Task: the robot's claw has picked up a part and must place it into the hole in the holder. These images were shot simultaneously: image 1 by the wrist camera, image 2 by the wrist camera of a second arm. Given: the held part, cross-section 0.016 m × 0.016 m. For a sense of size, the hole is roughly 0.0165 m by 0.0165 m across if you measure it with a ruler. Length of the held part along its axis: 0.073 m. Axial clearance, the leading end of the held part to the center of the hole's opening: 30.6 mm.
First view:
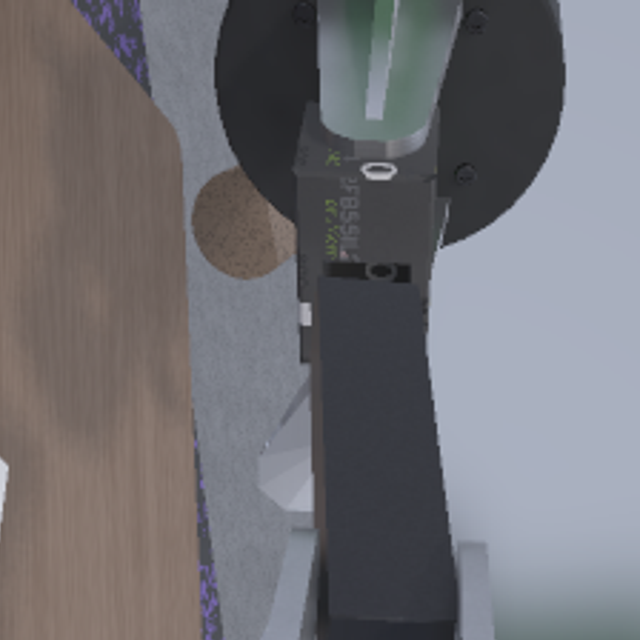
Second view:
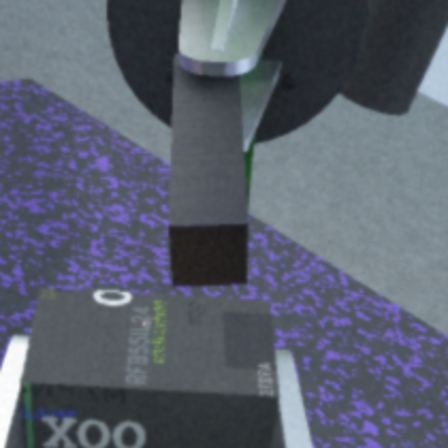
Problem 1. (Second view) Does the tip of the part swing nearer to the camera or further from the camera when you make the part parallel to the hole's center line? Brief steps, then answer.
Tip at (209, 256)
50 mm back along its center line: (207, 129)
If it were straight, that would be at (206, 150)
The difference has a component of 21.3 px nearer to the camera
At about 3.95 px/mm, that's 21.3 / 3.95 = 5.4 mm
Its rear end leans asin(5.4 / 50) = 6° that way, so its tip points further from the camera
Answer: nearer
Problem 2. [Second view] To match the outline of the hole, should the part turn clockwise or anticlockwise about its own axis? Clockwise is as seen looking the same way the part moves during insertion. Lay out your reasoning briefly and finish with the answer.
Across its tip, its midline runs from (170, 257) to (248, 254)
Matched to the hole, that would run from (170, 254) to (247, 258)
So it's rolled about 6° clockwise
Answer: anticlockwise
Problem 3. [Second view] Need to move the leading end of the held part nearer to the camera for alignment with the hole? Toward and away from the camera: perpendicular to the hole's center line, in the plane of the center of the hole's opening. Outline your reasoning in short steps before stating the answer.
The second view: tip at (209, 256), hole at (123, 346)
The first view: tip at (362, 322), hole at (365, 302)
Let g be the gap along the axis, d the offset away from the second view's camera, and s the offset to the right in the second view
s ≈ 15.9 mm
In the second view it looks 20.0 mm out along the axis: 0.59 g - 0.8 d + 0.06 s = 20.0
In the first view it looks -0.1 mm across the axis (right is positive): -1.0 d - 0.07 s = -0.1
Solving: g = 30.9 mm, d = -1.0 mm
Answer: no
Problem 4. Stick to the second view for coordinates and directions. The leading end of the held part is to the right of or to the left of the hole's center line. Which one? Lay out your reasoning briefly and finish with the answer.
Tip at (209, 256), hole at (123, 346)
Gap along the axis ≈ 30.6 mm
Pushed straight in, it lands at (211, 344)
Its miss has a component of 87.2 px to the right
Scale that way ≈ 5.5 px/mm
Offset = 87.2 / 5.5 = 15.9 mm
Answer: right
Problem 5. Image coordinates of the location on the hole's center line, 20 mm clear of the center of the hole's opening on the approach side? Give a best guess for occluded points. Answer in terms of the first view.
(358, 365)
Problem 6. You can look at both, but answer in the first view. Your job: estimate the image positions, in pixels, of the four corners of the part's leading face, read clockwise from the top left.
(317, 274), (418, 283), (404, 367), (309, 360)
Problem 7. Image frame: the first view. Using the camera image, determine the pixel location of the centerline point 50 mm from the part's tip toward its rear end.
(378, 534)
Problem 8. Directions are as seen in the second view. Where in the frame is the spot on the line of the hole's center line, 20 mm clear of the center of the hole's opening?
(129, 286)
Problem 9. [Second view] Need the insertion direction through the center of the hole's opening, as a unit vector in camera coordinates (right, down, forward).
[-0.05, 0.68, -0.73]
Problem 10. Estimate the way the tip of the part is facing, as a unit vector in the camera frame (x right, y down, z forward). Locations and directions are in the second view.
[-0.05, 0.75, -0.66]
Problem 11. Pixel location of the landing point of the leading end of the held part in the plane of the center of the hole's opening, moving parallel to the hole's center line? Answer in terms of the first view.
(373, 225)
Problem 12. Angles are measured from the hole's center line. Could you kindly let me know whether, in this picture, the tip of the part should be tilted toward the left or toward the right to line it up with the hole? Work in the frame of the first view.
The tip should be tilted toward the right.
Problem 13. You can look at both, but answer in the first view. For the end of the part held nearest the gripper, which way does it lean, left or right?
right
